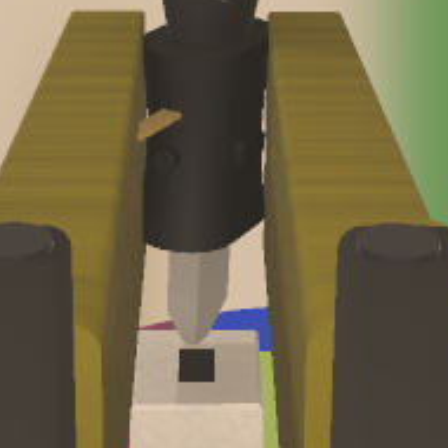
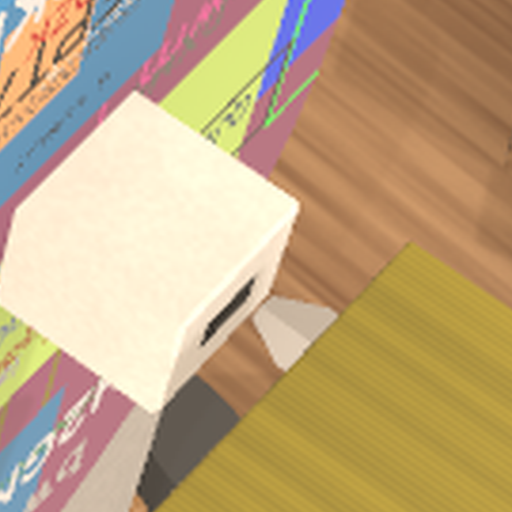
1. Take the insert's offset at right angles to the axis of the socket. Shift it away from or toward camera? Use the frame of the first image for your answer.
Toward

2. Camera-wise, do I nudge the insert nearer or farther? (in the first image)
nearer

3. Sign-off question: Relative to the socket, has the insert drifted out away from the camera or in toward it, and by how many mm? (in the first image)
Out away from the camera, 1.9 mm

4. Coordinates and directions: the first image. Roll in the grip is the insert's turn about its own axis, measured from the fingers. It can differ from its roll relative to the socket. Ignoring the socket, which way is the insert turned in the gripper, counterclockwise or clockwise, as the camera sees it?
It's turned clockwise in the gripper.

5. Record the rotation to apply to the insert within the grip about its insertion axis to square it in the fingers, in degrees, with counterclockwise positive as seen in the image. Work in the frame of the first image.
+28°

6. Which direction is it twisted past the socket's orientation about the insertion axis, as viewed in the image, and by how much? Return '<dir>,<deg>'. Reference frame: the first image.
clockwise,28

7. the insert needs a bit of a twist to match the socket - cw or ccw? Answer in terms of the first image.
ccw

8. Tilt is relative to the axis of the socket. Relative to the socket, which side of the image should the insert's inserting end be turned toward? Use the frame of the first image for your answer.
Right

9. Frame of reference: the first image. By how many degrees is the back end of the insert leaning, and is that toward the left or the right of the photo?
2°, toward the right.

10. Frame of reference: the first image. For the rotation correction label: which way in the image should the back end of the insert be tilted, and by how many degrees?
Left, 2°
